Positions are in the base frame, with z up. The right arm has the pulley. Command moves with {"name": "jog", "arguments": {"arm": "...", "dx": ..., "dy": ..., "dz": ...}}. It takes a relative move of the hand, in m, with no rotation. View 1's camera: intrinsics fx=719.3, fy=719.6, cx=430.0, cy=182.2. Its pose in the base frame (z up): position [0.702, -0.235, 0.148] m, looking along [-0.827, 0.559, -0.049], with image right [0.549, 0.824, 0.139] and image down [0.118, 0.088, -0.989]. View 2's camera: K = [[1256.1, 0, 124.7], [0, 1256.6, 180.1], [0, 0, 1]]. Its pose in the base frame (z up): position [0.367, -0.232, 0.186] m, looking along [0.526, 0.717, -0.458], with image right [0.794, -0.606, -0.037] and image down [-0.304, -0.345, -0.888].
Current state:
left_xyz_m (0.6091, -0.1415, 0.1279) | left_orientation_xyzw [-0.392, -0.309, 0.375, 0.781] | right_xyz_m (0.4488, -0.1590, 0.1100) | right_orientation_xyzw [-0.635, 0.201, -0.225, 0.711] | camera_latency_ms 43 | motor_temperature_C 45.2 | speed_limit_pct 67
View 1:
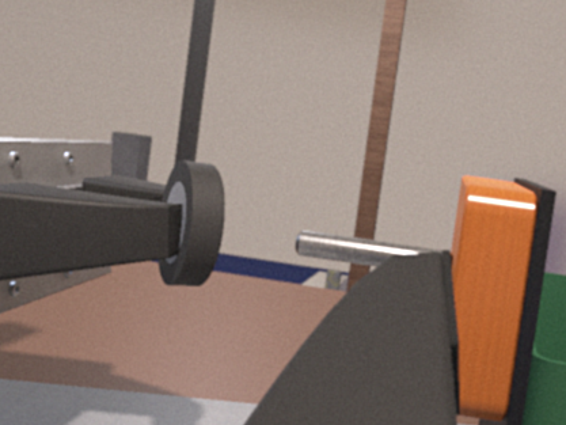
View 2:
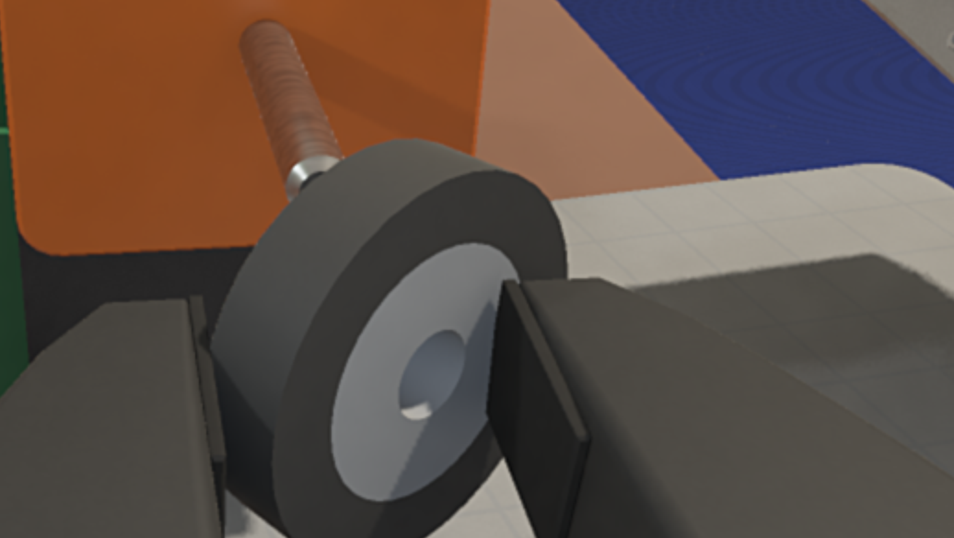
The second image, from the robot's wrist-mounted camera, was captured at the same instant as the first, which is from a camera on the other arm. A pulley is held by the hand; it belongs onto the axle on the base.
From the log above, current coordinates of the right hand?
(0.4488, -0.1590, 0.1100)
